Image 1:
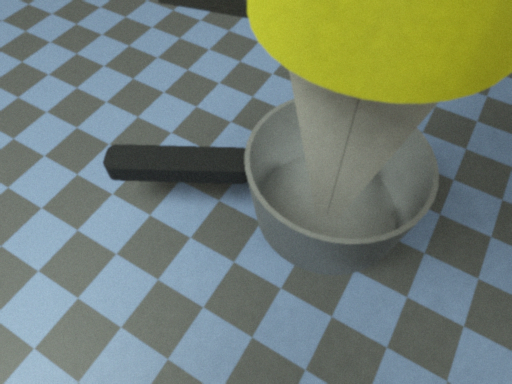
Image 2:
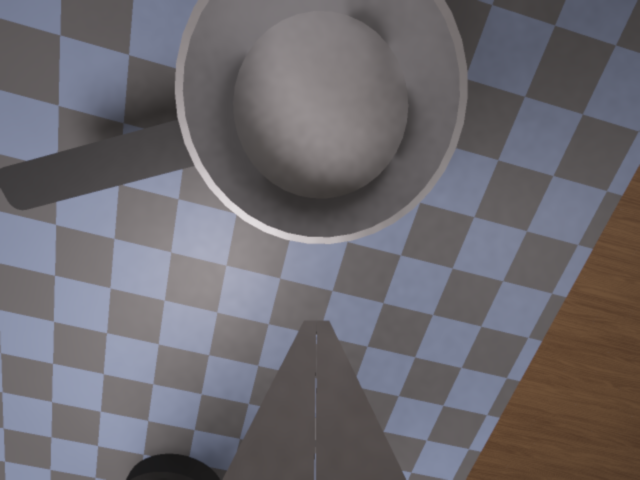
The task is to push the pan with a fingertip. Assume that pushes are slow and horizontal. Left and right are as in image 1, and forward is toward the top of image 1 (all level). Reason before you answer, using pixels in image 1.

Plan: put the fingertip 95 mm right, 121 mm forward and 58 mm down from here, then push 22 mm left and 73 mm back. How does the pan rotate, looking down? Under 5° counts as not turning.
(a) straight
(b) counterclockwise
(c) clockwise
Center of mass: [323, 190]
Path: [426, 116] to [420, 196]
Looking along the push, its line passes 61 mm left of the center of mass.
Pushing on the left turns it clockwise.
Answer: c
